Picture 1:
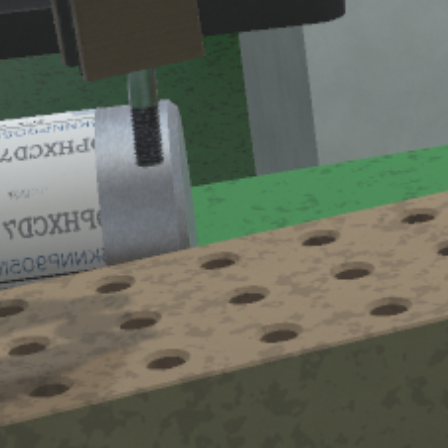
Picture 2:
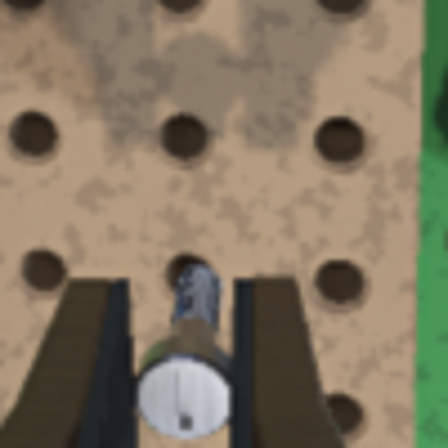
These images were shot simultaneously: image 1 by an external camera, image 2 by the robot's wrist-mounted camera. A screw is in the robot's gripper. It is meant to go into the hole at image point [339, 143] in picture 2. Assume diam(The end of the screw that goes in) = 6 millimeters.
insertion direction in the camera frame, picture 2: [0.16, -0.31, 0.94]
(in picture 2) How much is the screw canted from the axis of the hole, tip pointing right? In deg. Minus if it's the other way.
-3
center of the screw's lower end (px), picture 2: (200, 285)
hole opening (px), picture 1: (112, 284)
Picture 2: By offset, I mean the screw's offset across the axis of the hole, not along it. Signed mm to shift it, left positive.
-15.2 mm
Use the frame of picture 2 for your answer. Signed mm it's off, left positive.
15.2 mm
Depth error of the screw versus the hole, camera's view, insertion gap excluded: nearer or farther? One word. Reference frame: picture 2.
farther
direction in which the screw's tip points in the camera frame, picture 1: [0.08, 0.99, 0.14]
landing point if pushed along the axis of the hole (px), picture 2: (224, 190)
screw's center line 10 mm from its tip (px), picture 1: (145, 114)
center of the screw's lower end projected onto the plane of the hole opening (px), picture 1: (168, 301)
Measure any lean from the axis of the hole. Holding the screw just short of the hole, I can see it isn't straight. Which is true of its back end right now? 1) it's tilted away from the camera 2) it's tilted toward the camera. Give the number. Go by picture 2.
1
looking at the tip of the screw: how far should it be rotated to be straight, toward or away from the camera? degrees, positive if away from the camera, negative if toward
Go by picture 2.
+2°
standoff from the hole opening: 29.4 mm
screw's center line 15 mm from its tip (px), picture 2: (191, 350)
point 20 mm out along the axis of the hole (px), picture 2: (335, 201)
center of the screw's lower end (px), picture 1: (149, 163)
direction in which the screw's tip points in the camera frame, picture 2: [0.12, -0.35, 0.93]
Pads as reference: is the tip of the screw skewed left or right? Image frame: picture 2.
right
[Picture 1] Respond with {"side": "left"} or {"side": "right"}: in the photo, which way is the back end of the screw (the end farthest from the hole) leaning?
{"side": "right"}
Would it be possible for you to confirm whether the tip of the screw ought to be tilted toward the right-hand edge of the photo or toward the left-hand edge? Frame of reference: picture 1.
It ought to be tilted toward the right-hand edge.
